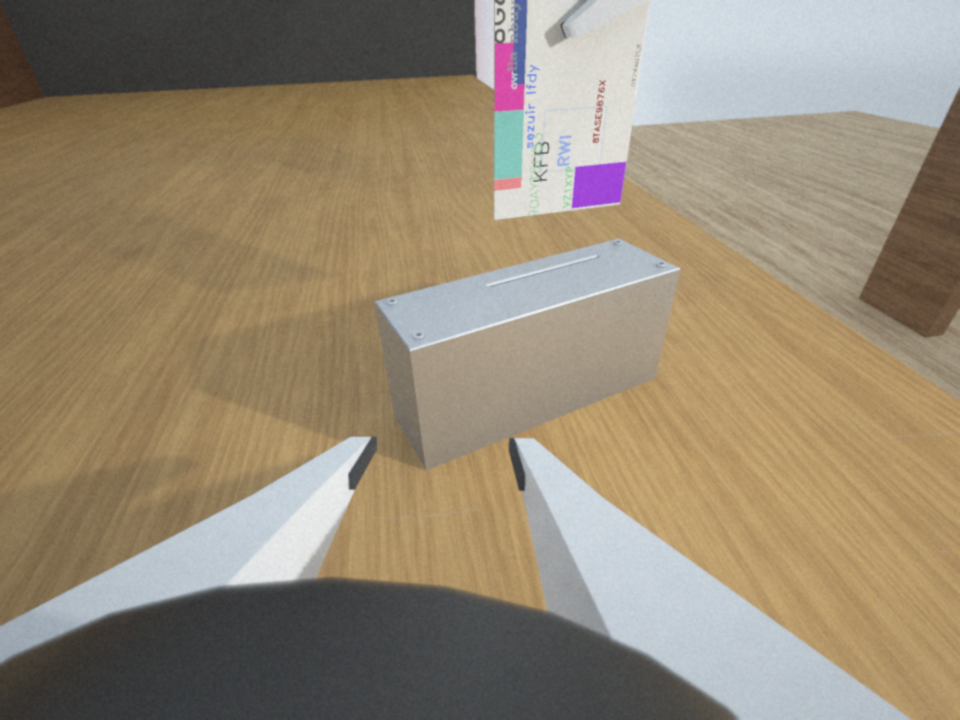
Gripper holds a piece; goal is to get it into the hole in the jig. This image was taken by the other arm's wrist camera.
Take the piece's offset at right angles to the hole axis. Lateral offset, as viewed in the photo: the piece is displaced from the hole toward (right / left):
Right

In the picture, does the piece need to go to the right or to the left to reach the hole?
It needs to go to the left.

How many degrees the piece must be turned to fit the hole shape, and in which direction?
10° counterclockwise

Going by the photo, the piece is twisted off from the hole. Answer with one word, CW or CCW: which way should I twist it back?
CCW

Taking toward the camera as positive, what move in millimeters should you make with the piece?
3.7 mm
